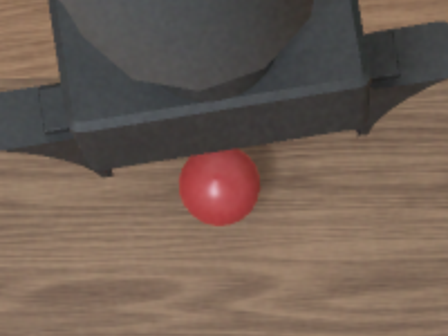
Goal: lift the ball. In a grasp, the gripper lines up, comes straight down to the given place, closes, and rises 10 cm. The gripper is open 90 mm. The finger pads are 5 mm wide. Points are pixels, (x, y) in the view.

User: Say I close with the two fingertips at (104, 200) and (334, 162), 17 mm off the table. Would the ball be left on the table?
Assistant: No
